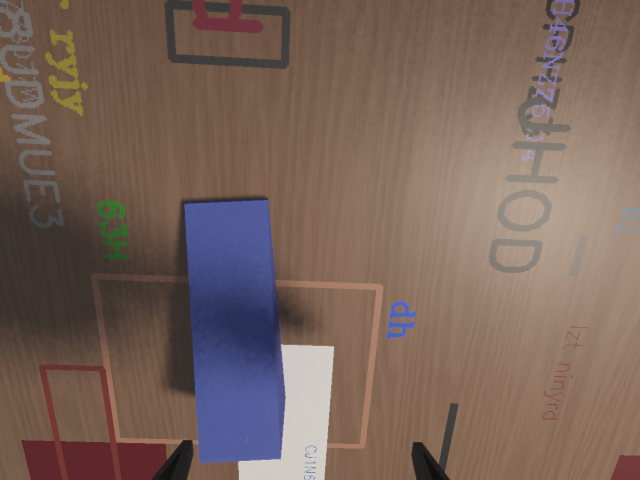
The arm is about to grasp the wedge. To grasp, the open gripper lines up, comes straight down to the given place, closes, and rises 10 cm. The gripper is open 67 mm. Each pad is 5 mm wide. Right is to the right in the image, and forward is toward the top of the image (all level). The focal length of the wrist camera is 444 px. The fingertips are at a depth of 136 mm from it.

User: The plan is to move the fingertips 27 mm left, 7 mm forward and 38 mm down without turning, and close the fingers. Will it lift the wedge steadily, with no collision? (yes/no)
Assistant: yes

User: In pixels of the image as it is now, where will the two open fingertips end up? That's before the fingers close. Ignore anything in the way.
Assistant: [145, 354] and [323, 357]
